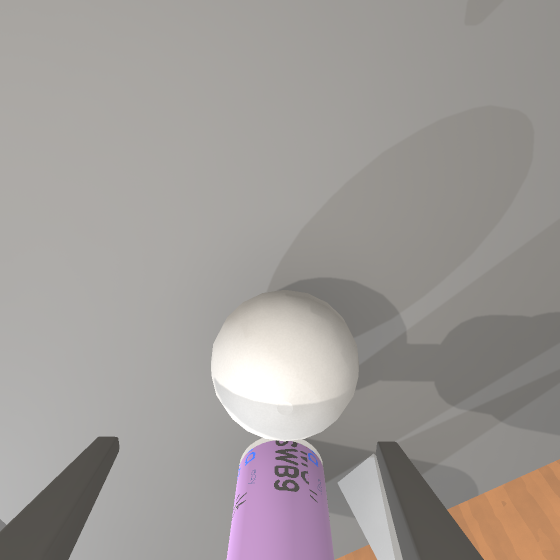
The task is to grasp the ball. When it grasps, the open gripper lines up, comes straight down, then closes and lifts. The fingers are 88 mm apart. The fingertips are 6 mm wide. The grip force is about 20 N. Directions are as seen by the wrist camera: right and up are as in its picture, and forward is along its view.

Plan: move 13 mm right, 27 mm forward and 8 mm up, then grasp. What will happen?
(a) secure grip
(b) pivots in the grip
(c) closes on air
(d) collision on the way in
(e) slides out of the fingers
e
